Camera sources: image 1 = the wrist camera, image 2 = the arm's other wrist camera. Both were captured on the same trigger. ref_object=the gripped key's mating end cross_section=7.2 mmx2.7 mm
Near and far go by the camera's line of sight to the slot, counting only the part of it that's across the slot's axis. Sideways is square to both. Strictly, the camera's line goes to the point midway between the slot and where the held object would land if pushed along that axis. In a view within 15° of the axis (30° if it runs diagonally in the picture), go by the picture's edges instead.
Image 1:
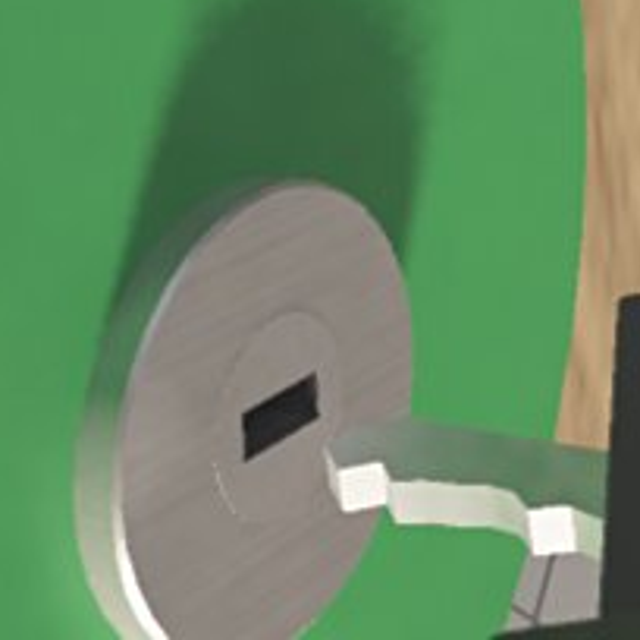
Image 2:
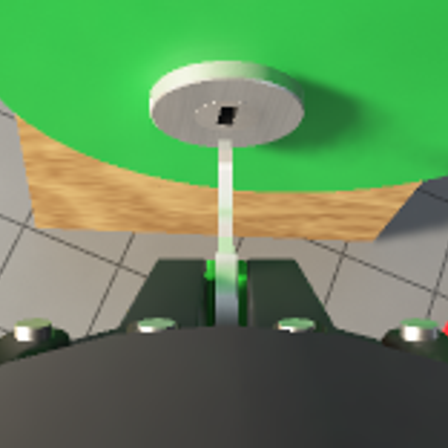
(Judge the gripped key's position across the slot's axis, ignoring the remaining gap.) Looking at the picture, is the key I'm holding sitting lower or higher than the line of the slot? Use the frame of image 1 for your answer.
lower
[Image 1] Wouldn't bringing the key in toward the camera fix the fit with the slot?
No
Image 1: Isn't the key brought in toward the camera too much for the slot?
Yes
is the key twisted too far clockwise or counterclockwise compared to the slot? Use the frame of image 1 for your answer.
counterclockwise
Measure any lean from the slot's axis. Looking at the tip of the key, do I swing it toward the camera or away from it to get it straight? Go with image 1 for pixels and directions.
Toward
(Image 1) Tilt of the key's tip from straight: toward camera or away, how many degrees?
Away, 1.9°
